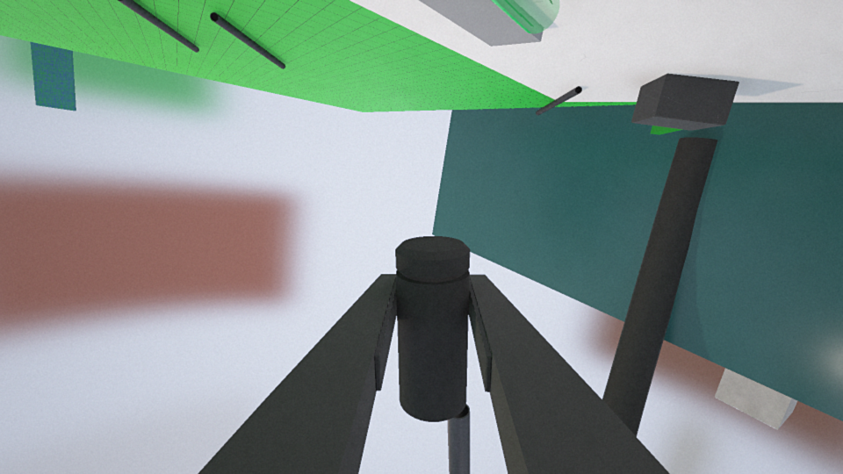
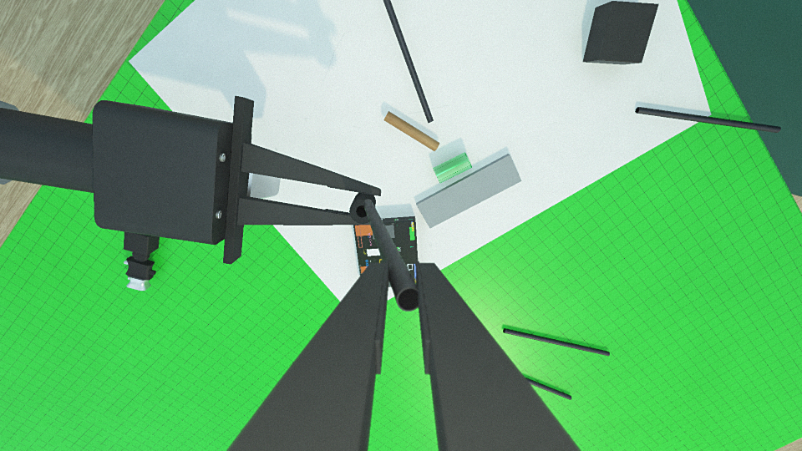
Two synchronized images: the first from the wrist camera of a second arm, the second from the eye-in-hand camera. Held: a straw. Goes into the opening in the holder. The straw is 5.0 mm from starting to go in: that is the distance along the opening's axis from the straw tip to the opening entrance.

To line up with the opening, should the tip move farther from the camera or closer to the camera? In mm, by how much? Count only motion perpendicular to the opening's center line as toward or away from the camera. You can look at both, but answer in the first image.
3 mm closer
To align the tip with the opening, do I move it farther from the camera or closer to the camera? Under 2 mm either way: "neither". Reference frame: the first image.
closer
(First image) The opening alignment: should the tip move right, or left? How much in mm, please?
6 mm left
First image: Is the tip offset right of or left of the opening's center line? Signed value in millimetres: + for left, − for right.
-6
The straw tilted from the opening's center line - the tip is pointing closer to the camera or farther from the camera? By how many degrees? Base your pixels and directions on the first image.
6 degrees closer
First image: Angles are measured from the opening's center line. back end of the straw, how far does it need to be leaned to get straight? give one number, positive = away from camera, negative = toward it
-6°
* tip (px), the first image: (458, 409)
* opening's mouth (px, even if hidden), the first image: (432, 398)
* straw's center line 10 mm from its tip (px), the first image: (459, 441)
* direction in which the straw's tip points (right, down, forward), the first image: [-0.05, -0.94, -0.33]
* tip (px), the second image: (367, 203)
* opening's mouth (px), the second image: (362, 211)
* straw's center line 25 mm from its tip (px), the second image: (371, 211)
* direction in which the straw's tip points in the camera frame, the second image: [-0.16, -0.21, 0.96]
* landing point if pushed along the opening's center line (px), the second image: (368, 202)
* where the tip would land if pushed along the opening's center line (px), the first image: (458, 391)
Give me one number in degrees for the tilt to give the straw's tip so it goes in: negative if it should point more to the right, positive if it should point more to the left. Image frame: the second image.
-6°
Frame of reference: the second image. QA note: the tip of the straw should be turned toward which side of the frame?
Right
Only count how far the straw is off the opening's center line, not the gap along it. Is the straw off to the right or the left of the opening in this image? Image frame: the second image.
The right
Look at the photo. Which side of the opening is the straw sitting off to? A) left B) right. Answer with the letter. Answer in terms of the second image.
B
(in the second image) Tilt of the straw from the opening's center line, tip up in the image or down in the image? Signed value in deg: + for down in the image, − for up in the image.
1
